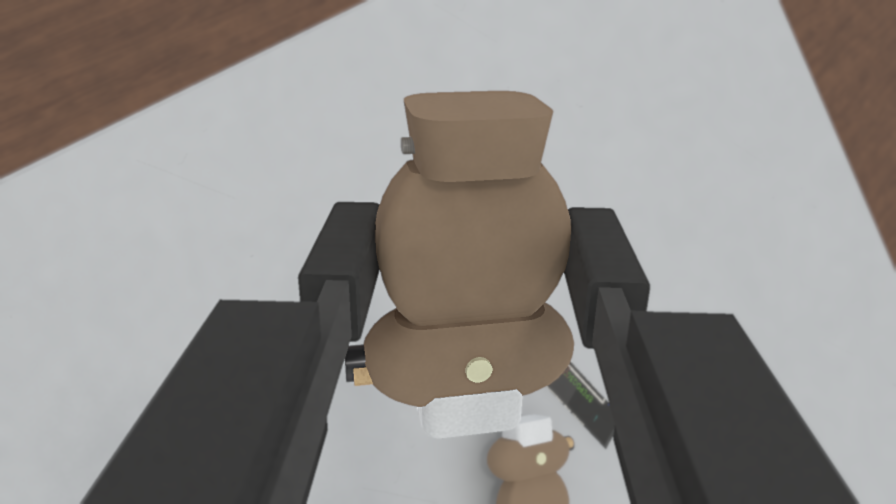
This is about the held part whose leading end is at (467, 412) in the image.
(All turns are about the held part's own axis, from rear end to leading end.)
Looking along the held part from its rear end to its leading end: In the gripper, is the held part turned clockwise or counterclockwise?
Counterclockwise
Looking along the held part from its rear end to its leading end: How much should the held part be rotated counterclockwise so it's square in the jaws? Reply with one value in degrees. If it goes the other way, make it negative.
-13.0
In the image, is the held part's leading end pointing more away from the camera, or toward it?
Away
